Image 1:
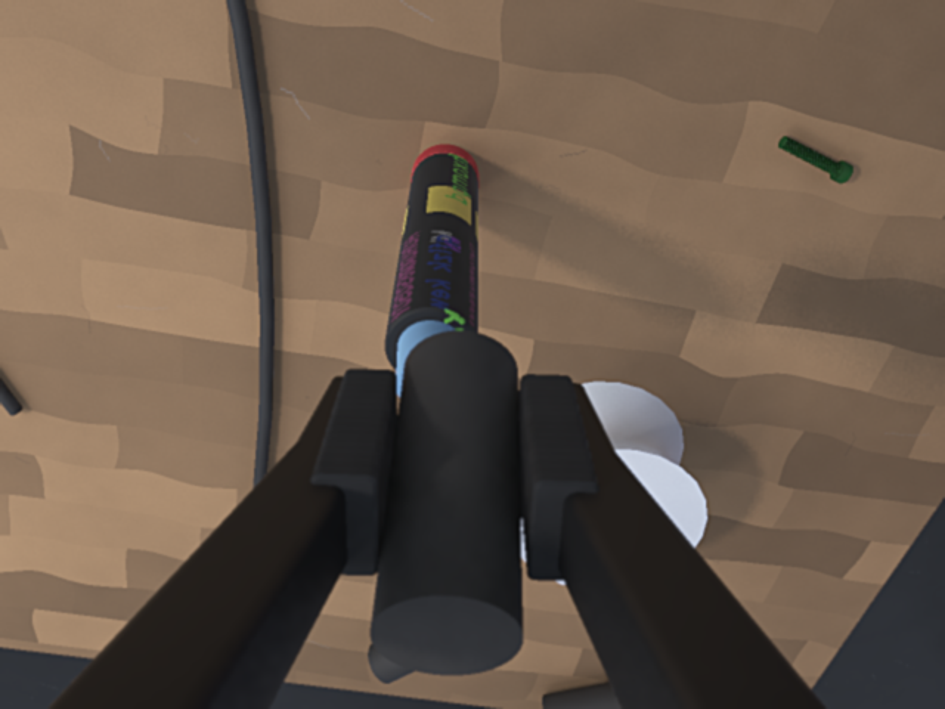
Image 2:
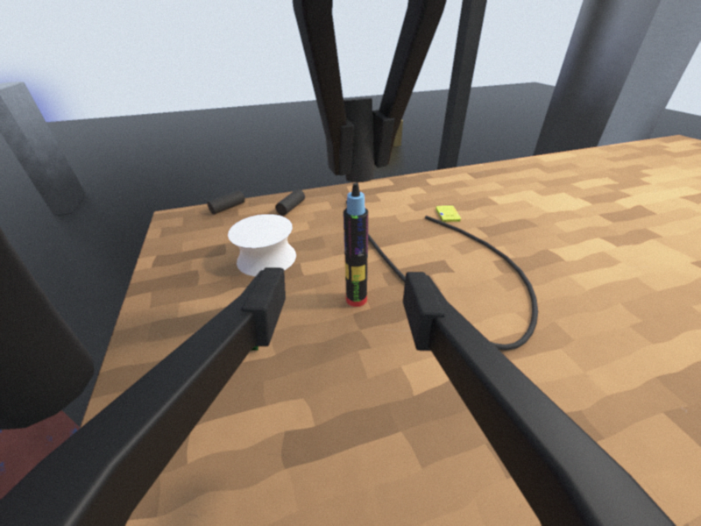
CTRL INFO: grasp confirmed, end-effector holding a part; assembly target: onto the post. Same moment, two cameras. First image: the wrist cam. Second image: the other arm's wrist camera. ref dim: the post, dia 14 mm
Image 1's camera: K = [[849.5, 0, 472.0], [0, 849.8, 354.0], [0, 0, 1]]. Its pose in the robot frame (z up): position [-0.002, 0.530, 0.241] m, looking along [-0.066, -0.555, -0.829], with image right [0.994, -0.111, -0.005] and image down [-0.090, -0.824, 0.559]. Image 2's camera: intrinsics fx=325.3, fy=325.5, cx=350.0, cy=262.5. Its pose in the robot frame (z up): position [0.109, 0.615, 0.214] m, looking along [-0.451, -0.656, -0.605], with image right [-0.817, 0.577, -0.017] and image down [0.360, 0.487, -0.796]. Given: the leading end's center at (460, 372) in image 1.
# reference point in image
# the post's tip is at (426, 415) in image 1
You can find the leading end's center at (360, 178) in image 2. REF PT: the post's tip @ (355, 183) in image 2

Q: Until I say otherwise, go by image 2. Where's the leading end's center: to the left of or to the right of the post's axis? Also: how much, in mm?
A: right, 3.1 mm
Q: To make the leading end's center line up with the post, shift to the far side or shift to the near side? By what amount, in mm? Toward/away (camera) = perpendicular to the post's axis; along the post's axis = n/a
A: far side, 19.2 mm
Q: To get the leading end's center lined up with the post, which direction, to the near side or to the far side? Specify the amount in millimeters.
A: far side, 19.2 mm
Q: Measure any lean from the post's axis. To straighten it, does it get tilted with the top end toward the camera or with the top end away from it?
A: Top toward
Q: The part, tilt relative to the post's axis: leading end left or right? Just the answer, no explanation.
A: right
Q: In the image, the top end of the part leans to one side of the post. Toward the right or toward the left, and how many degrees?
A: Toward the left, 3°
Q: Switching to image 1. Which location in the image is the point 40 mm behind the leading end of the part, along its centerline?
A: (449, 587)
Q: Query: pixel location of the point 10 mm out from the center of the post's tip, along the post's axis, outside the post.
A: (423, 450)
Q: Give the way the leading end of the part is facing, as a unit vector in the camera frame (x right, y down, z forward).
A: [0.03, -0.67, 0.74]
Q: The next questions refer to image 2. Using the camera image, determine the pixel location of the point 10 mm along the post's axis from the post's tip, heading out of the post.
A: (355, 170)
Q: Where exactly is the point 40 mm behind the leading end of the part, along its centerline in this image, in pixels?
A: (356, 112)
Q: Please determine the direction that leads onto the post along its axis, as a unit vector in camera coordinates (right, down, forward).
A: [0.02, 0.80, 0.61]
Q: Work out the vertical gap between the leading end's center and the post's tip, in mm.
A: 12.0 mm
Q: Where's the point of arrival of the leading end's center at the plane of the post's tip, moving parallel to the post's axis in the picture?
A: (360, 195)
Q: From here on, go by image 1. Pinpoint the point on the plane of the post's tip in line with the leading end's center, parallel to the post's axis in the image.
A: (462, 332)
